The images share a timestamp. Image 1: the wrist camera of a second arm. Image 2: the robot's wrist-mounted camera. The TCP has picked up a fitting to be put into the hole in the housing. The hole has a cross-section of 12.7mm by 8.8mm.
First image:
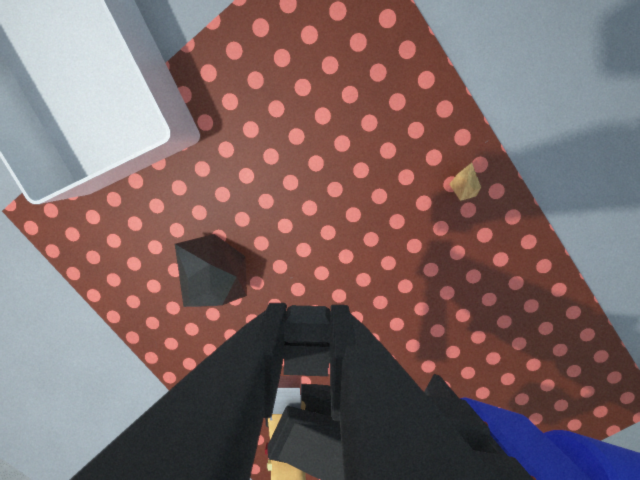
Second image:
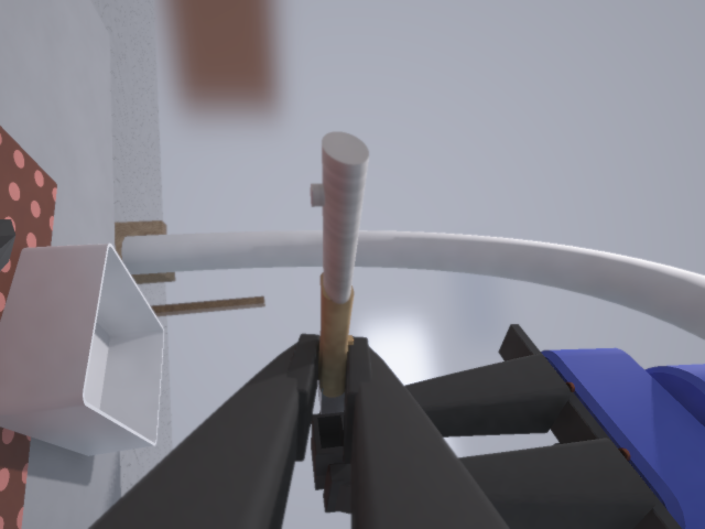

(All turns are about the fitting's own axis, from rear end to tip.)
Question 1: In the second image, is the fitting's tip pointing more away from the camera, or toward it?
away

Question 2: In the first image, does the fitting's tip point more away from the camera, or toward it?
toward

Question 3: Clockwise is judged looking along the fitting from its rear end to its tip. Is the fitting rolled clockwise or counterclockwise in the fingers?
counterclockwise
